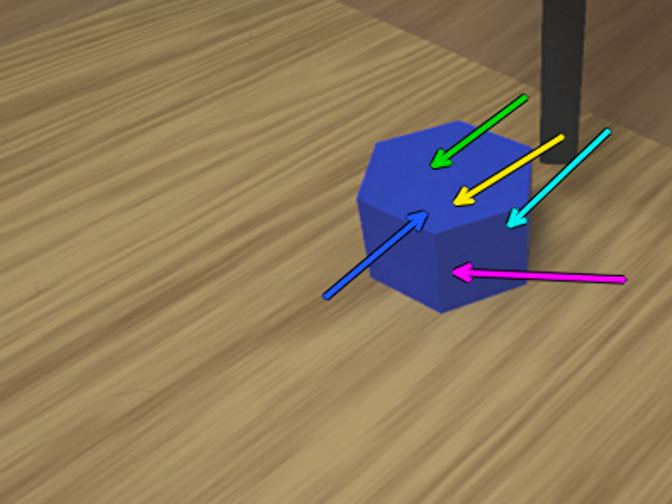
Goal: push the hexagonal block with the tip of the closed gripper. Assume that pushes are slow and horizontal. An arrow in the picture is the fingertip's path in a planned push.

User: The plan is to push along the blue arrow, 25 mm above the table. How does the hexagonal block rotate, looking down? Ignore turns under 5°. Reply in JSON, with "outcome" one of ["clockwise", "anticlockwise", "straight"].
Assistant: {"outcome": "straight"}
